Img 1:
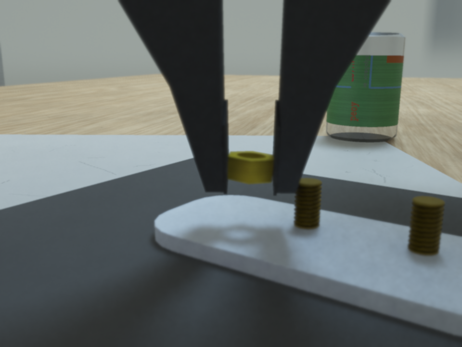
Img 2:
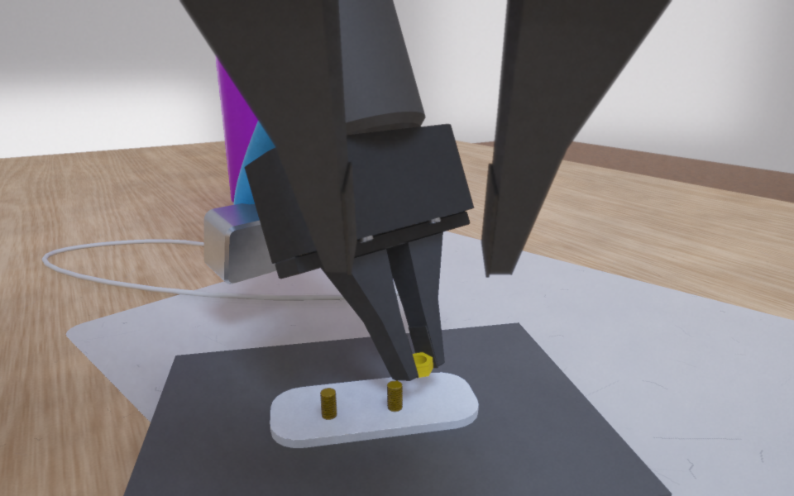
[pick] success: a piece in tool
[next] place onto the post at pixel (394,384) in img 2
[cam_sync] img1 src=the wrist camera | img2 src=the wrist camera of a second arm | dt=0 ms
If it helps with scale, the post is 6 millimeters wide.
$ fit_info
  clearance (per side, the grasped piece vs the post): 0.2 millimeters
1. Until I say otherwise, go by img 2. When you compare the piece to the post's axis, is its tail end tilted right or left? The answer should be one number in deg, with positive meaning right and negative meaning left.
-2
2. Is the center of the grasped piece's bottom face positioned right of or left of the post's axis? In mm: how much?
right, 9.3 mm
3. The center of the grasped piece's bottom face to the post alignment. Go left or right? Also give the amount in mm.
left, 9.3 mm
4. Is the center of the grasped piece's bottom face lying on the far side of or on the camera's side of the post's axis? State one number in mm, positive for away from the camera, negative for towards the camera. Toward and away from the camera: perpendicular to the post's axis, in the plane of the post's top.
8.9
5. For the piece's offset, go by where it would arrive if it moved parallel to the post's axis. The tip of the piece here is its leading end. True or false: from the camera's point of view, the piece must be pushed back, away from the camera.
False
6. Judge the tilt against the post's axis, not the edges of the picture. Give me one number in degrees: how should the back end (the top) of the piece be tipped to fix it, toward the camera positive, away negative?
-3°
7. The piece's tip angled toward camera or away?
away
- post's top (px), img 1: (308, 181)
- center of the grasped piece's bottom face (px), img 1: (249, 178)
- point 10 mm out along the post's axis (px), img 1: (310, 135)
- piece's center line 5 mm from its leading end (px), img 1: (251, 155)
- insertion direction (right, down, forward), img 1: [-0.01, 0.97, 0.24]
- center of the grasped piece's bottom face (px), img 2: (419, 371)
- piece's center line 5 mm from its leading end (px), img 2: (418, 359)
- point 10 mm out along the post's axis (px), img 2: (394, 360)
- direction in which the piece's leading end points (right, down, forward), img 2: [0.05, 0.93, 0.36]
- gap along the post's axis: 0.4 mm
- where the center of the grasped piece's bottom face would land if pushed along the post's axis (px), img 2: (419, 371)
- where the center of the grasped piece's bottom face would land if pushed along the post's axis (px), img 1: (249, 180)
